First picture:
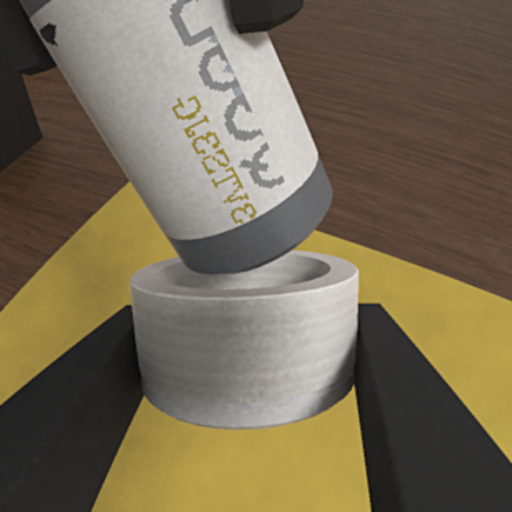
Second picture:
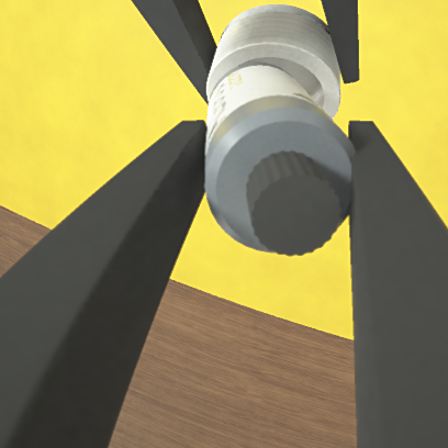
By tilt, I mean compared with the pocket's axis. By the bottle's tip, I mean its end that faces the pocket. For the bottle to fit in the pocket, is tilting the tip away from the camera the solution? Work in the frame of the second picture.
No
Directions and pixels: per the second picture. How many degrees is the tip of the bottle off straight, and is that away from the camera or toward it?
32°, away from the camera
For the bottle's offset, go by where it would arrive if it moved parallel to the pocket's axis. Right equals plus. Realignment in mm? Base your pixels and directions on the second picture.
5 mm
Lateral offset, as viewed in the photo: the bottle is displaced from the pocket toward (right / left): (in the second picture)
Left
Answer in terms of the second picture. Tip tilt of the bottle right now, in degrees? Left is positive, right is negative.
+8°
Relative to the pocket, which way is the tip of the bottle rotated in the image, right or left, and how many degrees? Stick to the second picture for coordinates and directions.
Left, 8 degrees
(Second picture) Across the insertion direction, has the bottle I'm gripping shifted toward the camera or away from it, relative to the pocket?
It has shifted toward the camera.
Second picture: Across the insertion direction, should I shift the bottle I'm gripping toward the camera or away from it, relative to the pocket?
I should shift it away from the camera.
